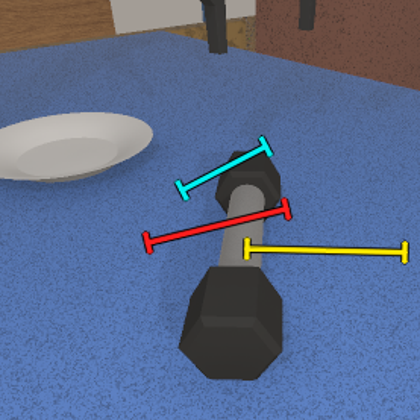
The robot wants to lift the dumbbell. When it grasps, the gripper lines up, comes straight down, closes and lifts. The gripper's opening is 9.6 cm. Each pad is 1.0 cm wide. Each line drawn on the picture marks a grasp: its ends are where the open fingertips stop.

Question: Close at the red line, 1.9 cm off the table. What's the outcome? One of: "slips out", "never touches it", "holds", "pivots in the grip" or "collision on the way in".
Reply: pivots in the grip
